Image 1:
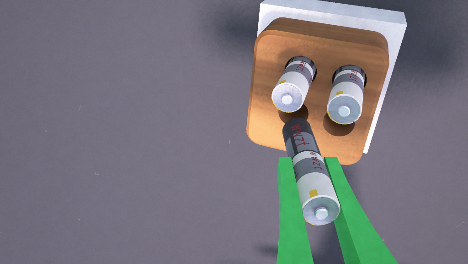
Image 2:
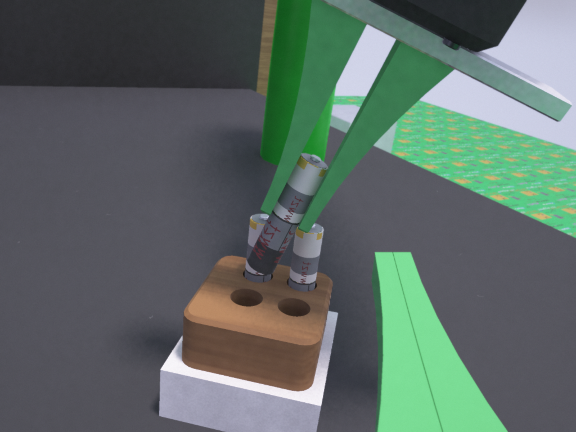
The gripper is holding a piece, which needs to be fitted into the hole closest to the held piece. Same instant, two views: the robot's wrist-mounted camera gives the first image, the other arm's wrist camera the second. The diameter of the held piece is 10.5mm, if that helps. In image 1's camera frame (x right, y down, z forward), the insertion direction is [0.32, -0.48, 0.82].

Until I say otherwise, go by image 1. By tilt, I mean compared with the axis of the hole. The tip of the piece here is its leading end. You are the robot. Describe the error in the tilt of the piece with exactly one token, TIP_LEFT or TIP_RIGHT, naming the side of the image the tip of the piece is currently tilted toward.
TIP_LEFT
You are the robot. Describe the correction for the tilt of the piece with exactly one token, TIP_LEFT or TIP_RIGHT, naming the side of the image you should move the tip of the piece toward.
TIP_RIGHT
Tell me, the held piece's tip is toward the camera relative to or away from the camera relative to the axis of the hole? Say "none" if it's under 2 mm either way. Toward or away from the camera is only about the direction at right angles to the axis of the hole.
none
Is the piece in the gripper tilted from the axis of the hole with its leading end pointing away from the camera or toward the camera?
Away
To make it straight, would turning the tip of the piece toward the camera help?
Yes
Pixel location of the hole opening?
(293, 113)
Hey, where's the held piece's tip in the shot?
(296, 130)
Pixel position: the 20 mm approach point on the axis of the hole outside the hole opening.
(282, 138)
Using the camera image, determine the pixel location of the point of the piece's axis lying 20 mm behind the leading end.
(305, 160)
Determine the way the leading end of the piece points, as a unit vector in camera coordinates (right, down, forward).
[0.00, -0.49, 0.87]
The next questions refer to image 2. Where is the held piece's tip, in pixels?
(260, 266)
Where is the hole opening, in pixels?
(246, 297)
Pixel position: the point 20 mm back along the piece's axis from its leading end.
(283, 220)
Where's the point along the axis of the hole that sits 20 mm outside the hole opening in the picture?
(251, 249)
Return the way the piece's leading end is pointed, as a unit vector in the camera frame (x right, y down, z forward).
[-0.42, 0.83, 0.37]
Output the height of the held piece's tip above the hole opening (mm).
13.5
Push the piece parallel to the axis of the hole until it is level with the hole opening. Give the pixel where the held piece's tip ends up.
(256, 298)
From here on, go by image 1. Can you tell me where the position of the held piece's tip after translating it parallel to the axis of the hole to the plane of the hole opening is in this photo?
(302, 113)
